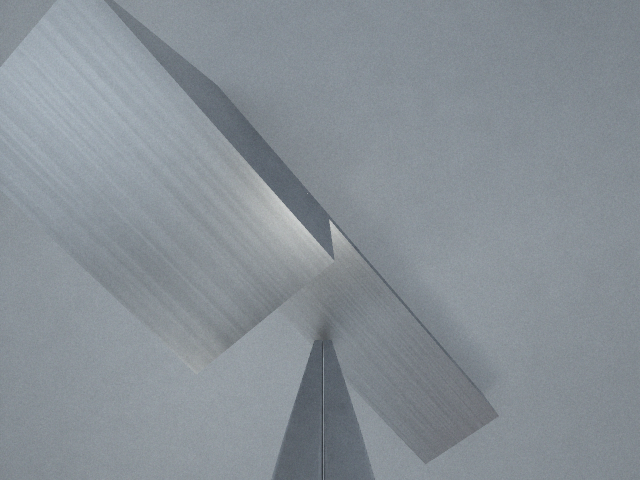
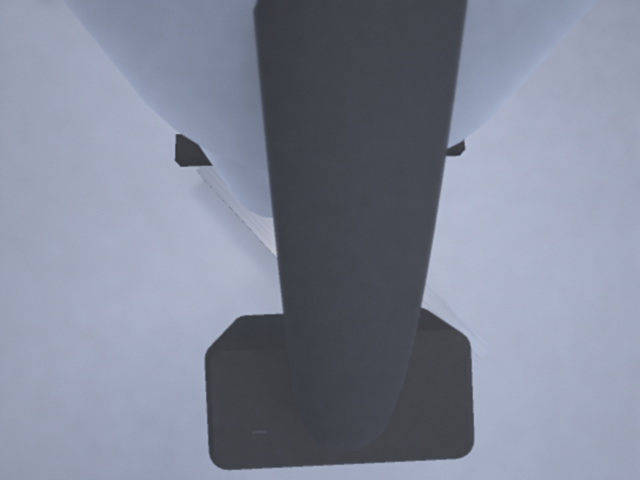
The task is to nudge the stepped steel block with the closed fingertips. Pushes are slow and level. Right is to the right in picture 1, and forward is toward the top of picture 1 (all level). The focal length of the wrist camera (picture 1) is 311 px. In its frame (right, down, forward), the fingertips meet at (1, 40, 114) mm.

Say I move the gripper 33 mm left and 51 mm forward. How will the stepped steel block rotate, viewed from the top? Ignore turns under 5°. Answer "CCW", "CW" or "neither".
CW
